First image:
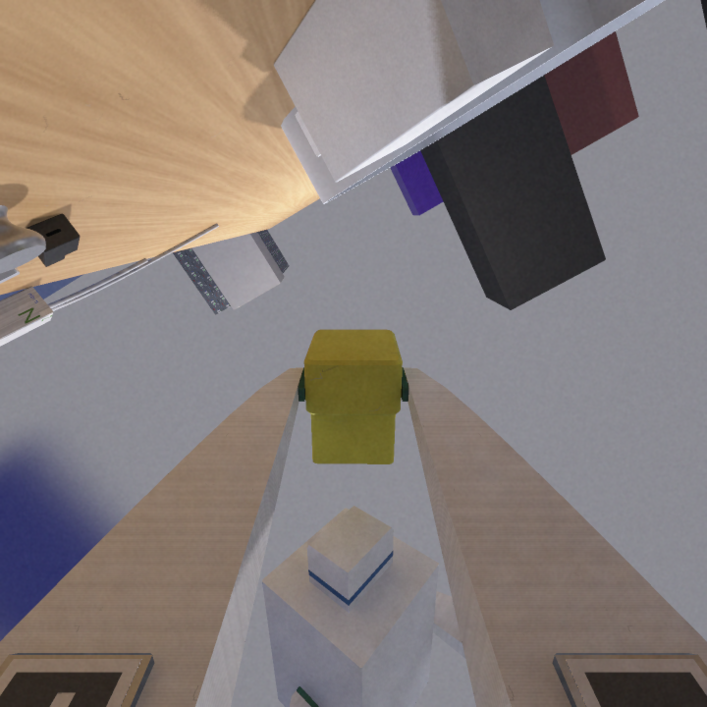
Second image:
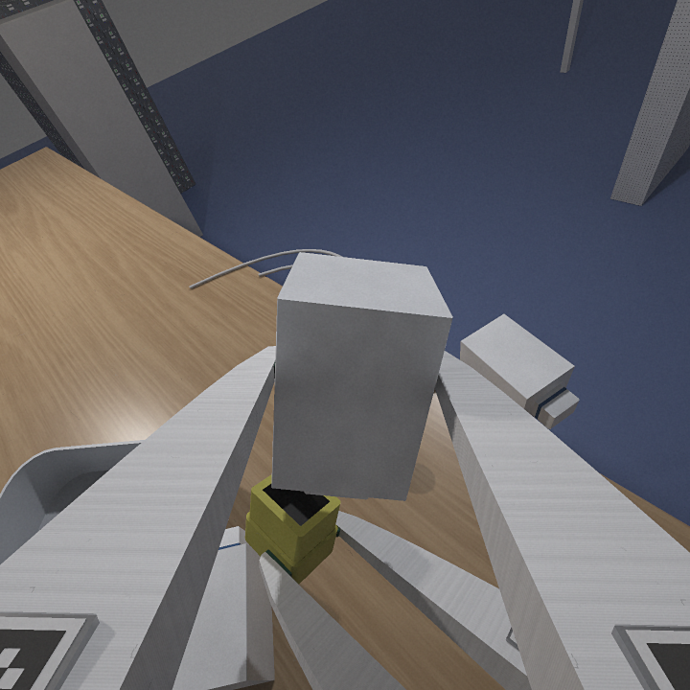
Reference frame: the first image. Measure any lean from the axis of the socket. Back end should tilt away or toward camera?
toward
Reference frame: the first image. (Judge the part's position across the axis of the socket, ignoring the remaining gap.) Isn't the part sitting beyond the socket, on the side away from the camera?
No
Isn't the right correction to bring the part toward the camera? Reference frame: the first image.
No
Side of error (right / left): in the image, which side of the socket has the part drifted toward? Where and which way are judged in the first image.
Left
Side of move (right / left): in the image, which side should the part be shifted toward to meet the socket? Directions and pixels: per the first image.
Right
